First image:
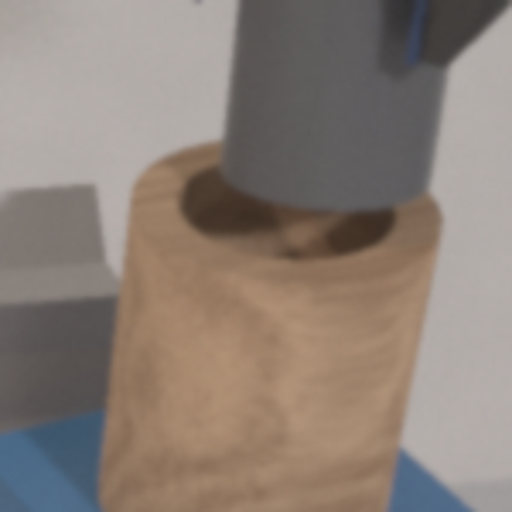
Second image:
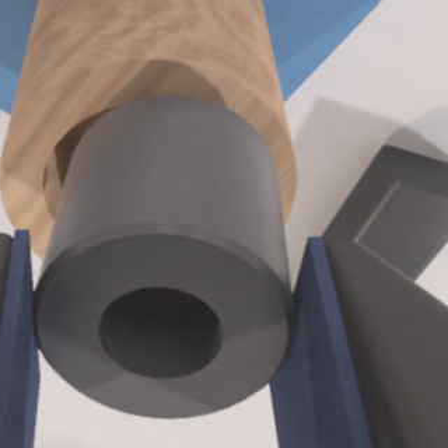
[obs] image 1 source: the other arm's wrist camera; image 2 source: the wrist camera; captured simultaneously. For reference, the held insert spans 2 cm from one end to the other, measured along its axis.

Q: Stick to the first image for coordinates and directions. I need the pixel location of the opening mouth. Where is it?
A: [285, 207]
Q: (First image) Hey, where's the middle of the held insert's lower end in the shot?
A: [324, 173]
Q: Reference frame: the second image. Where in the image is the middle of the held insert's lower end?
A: [171, 190]
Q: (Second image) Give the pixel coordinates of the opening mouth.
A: [146, 191]
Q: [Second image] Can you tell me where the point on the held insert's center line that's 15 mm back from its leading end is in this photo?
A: [163, 292]
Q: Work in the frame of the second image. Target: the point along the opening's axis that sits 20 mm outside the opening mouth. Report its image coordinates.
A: [144, 346]
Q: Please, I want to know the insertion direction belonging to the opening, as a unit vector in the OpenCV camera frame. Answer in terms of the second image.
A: [0.04, -0.68, 0.73]
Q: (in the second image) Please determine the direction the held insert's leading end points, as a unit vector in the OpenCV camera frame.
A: [0.10, -0.60, 0.79]
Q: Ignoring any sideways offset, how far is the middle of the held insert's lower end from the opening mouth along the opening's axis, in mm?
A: 3.0 mm
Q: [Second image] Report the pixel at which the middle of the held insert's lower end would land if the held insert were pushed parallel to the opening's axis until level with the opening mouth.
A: [171, 171]
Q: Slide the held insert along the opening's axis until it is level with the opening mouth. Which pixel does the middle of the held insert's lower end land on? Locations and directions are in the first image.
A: [320, 203]
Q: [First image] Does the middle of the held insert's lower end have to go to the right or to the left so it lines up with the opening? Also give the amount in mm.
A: left, 3.1 mm
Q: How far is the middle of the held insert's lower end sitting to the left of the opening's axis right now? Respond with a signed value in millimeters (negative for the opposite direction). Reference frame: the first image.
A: -3.1
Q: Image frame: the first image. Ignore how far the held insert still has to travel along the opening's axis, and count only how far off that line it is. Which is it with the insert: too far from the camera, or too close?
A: Too far from the camera, 1.7 mm.
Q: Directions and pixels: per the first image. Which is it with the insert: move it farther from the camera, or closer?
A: Move it closer to the camera, 1.7 mm.
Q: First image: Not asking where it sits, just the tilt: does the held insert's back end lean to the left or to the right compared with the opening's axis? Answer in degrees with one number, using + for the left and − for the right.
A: 1.4
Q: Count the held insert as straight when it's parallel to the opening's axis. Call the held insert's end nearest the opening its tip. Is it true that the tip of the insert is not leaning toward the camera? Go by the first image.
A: No
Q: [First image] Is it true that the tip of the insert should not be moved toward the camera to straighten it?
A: Yes
